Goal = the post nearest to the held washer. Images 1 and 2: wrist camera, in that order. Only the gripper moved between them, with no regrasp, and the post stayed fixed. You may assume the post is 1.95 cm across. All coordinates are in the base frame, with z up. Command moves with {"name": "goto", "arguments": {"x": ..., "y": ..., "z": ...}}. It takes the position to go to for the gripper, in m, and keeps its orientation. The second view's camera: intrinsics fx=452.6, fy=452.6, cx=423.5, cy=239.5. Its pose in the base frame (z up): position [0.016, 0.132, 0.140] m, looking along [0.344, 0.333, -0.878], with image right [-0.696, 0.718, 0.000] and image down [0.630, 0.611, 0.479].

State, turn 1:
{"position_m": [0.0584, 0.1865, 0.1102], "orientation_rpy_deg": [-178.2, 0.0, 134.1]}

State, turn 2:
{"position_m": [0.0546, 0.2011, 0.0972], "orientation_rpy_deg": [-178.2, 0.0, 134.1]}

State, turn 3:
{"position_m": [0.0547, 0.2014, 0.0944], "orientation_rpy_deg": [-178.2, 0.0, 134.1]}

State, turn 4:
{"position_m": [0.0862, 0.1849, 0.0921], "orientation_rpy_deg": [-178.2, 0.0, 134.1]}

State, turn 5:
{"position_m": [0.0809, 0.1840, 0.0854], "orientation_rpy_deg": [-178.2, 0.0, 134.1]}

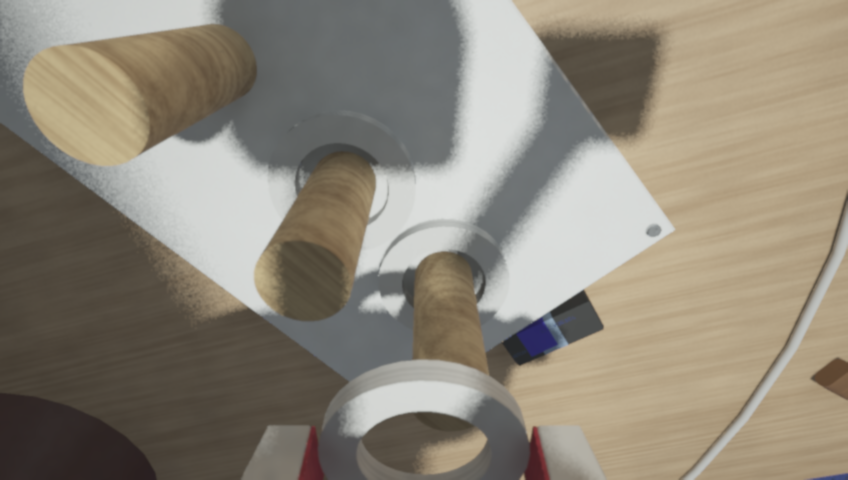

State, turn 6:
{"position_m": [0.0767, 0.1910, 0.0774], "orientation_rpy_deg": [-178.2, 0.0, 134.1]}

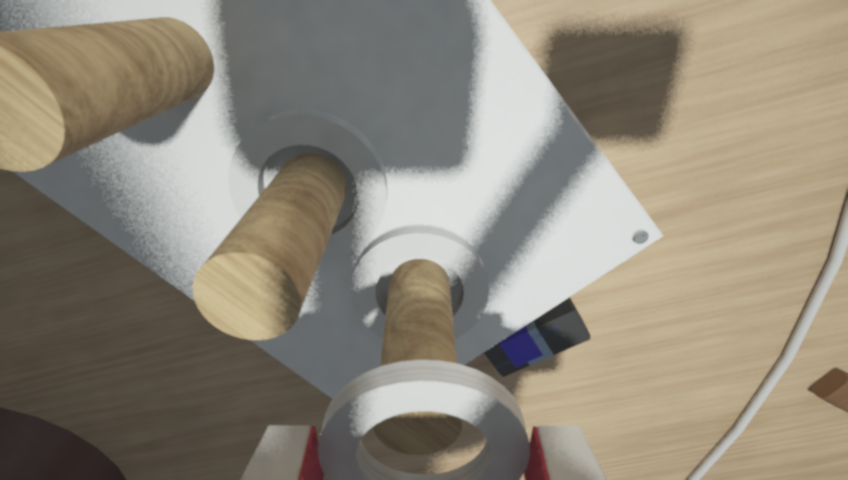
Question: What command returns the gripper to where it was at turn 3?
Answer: {"name": "goto", "arguments": {"x": 0.0547, "y": 0.2014, "z": 0.0944}}
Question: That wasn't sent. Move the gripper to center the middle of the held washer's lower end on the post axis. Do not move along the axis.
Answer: {"name": "goto", "arguments": {"x": 0.0769, "y": 0.1892, "z": 0.0774}}
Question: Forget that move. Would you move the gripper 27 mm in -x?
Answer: {"name": "goto", "arguments": {"x": 0.0497, "y": 0.1910, "z": 0.0774}}
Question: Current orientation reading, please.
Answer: [-178.2, 0.0, 134.1]
